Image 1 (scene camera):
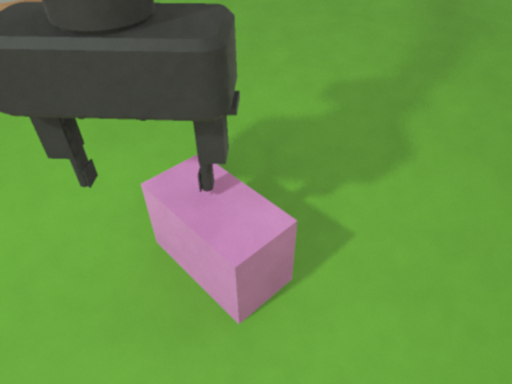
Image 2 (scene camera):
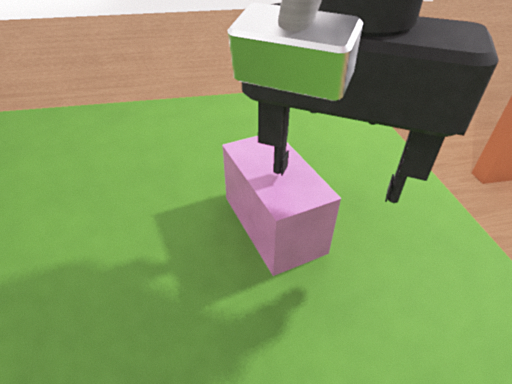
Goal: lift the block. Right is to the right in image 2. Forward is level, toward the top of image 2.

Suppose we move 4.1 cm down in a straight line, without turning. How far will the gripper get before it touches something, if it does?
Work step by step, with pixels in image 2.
Path of the gripper's tip: (333, 182) to (326, 220)
Height above the table: 7.1 cm to 3.1 cm
After 0.7 cm, a finger hits the block at (280, 183).
Answer: About 0.7 cm
